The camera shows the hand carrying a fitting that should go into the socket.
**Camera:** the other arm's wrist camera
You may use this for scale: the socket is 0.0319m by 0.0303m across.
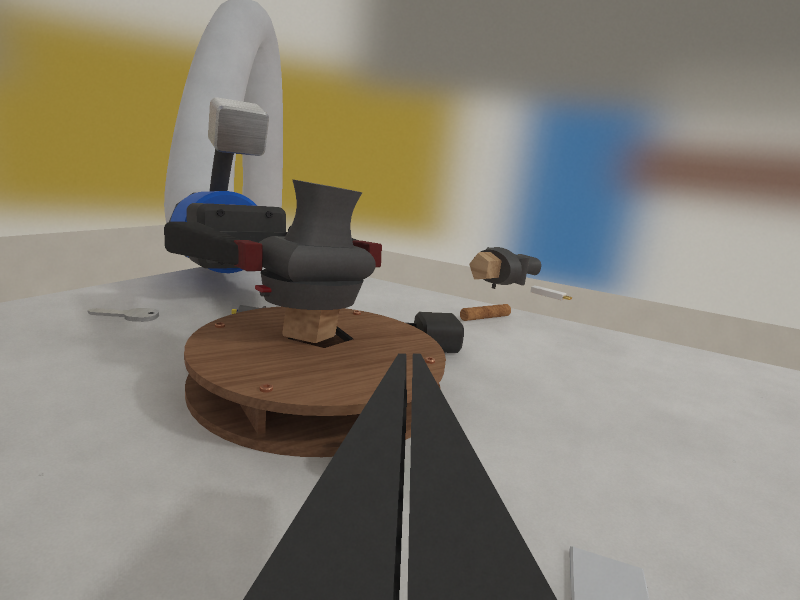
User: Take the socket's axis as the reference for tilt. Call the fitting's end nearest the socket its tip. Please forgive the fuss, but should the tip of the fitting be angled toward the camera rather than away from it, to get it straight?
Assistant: No
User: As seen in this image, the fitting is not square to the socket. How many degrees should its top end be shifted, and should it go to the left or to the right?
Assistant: 5 degrees, to the left
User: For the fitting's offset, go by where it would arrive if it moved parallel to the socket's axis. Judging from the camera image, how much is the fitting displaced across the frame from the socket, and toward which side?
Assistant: 7.3 mm toward the left
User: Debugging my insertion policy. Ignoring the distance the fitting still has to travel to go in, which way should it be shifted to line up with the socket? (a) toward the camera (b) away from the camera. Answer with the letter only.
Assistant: b
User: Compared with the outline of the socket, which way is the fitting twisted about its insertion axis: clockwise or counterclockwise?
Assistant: It's twisted counterclockwise.
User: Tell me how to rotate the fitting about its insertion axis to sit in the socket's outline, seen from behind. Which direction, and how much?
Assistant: Clockwise, 14 degrees
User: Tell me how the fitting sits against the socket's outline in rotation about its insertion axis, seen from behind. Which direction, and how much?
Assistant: Counterclockwise, 14 degrees
